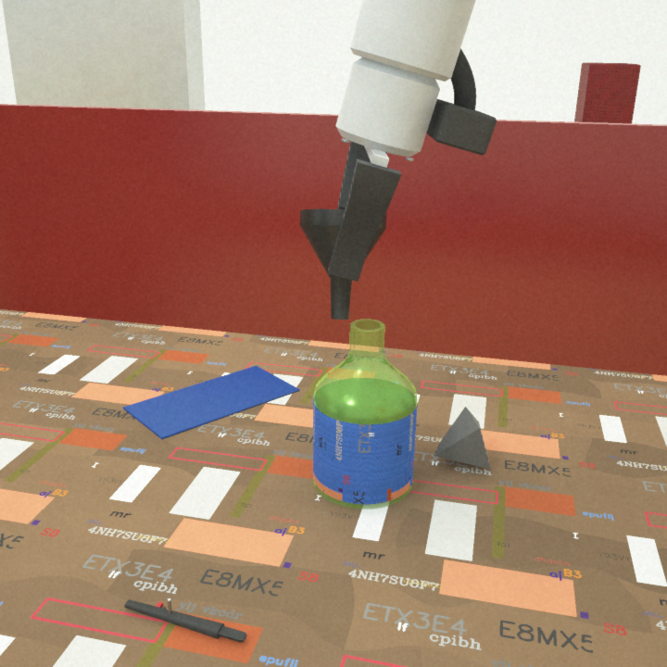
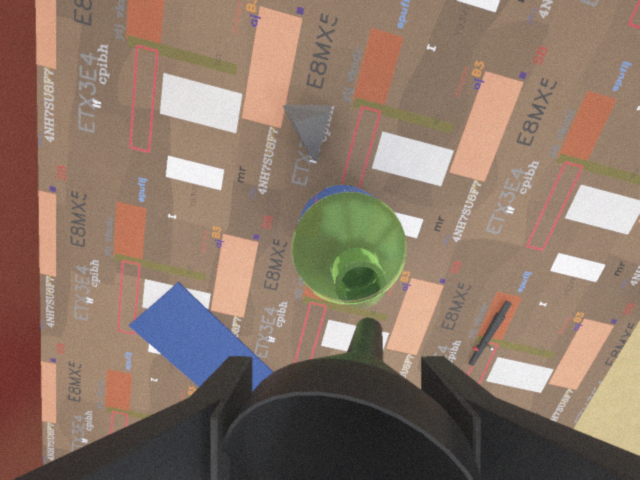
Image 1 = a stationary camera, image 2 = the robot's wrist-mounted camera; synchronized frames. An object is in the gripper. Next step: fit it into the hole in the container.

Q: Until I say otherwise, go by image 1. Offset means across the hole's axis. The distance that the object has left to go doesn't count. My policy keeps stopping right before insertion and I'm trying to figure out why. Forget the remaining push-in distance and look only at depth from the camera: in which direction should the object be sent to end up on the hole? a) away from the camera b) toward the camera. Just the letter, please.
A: a

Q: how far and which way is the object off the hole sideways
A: 18.8 mm left

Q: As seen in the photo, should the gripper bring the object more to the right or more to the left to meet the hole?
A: It should bring it more to the right.

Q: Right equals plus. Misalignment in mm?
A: -18.8 mm

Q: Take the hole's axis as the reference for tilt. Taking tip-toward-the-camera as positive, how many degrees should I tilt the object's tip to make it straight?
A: -15 degrees

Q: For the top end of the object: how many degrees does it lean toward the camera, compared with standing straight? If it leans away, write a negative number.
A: -15°

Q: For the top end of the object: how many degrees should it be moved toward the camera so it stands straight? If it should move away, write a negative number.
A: +15°
